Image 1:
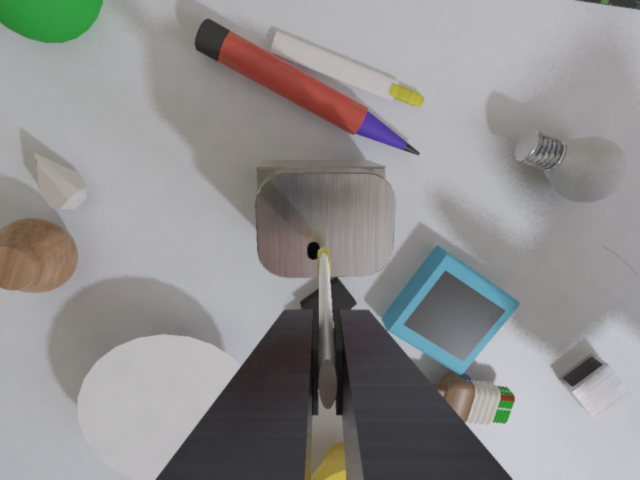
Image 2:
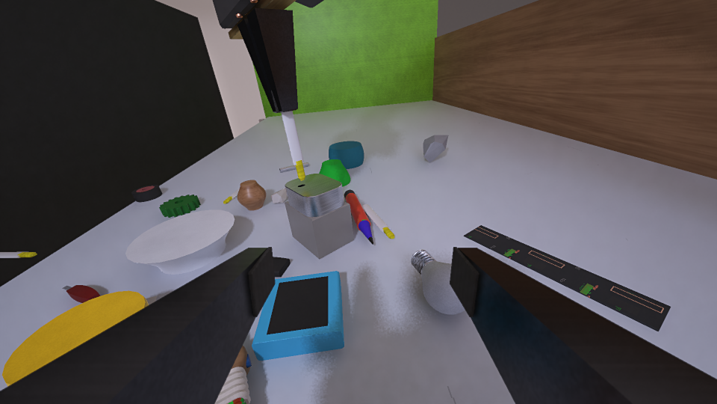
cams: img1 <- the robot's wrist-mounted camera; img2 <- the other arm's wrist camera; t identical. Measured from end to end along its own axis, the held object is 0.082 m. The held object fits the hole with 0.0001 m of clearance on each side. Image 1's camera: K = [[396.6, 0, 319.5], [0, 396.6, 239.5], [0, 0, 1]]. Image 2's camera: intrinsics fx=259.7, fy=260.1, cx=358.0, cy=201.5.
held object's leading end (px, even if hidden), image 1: (323, 253)
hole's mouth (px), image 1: (313, 250)
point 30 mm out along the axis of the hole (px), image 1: (319, 277)
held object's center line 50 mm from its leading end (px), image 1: (325, 309)
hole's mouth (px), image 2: (301, 185)
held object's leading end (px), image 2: (302, 180)
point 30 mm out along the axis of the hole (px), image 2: (295, 155)
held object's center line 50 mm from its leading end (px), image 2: (290, 126)
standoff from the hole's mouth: 6.7 mm
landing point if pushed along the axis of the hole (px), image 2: (303, 186)
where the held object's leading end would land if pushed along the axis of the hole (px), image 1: (322, 248)

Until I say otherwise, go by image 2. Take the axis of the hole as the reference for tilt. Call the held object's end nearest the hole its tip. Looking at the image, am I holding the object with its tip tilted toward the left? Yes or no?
No

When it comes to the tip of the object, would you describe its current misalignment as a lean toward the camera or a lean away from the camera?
Toward

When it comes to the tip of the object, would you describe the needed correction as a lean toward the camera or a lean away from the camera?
Away

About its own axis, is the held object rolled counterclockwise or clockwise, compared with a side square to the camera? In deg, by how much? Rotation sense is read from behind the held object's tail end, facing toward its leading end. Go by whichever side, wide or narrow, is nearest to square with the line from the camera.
Unclear from this view: somewhere between 18 deg counterclockwise and 79 deg counterclockwise. I'd look again from closer, or from another side.

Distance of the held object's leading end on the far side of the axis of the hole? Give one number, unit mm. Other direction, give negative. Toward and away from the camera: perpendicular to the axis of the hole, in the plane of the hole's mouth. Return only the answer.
-2.9

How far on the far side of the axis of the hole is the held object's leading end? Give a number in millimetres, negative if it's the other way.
-2.9

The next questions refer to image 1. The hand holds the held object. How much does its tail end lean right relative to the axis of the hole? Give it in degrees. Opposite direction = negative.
-4

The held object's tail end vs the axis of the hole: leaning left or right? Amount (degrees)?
left, 4 deg
